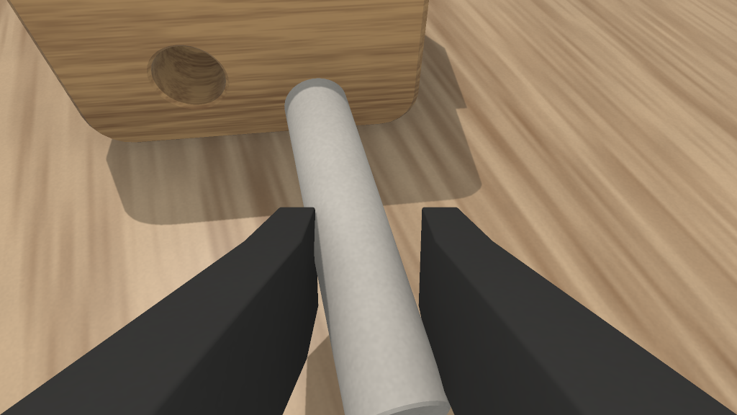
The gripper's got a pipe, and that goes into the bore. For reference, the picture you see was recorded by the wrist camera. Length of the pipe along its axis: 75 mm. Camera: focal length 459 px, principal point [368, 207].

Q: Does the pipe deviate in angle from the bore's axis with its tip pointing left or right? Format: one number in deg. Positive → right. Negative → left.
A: -6
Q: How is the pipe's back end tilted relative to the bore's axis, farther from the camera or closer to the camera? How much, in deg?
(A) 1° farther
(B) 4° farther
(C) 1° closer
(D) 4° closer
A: D
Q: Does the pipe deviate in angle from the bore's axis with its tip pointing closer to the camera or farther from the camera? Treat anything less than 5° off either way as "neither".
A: neither
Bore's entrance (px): [189, 79]
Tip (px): [316, 105]
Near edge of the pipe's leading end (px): [320, 78]
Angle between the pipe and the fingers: 37°
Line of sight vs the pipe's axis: 38°
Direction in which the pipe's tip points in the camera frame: [-0.23, -0.75, 0.61]
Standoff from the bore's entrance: 12.7 mm
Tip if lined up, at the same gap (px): [182, 112]
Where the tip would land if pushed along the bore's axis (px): [313, 73]
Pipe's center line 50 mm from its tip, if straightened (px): [329, 289]
